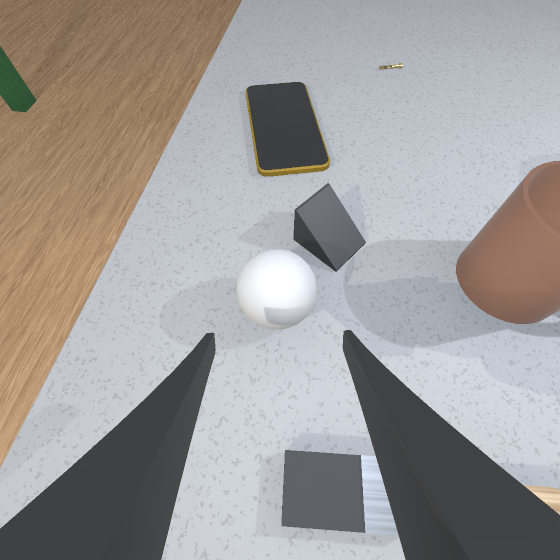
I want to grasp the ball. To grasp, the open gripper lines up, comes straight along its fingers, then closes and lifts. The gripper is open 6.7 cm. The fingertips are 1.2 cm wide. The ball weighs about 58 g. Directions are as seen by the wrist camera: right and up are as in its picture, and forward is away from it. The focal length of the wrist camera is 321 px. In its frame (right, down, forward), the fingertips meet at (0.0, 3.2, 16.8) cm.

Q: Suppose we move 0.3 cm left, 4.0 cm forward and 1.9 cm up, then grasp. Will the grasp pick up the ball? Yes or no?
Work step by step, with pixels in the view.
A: Open fingertips: (222, 300) and (326, 298)
Their height above the table: 4.3 cm
Way in: clear.
The fingers overlap it by 0.7 cm from their tips.
They meet a corner or a slope.
That's too steep for friction to hold.
Answer: No
